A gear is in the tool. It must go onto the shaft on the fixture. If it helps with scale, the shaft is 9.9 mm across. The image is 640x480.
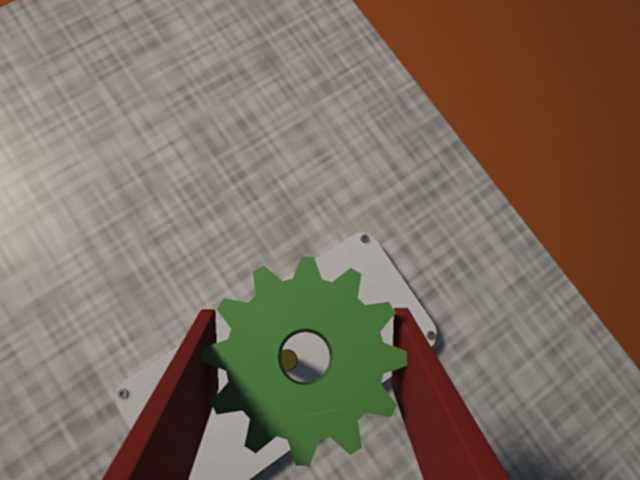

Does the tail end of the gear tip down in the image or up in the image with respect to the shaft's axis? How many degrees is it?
0°
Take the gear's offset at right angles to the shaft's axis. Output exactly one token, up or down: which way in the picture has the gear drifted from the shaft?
up
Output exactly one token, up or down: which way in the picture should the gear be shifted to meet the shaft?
down
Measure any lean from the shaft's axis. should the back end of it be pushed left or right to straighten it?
right
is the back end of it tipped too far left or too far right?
left
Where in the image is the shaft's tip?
(286, 360)
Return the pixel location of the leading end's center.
(305, 357)
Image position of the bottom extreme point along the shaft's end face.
(286, 370)
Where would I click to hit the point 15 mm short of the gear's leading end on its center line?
(305, 356)
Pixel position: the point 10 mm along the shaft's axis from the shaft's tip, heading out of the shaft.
(288, 360)
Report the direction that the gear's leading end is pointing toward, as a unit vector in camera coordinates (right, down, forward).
[-0.03, 0.23, 0.97]
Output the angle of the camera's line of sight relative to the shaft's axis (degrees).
3°
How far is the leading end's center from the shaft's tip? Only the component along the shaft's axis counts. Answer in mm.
Can't tell exactly from nearly end-on: about 74 to 98 mm. A side view would settle it.
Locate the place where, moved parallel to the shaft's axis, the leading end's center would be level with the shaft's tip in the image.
(288, 358)
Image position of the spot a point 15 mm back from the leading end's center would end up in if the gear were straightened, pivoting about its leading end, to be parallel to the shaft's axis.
(310, 356)
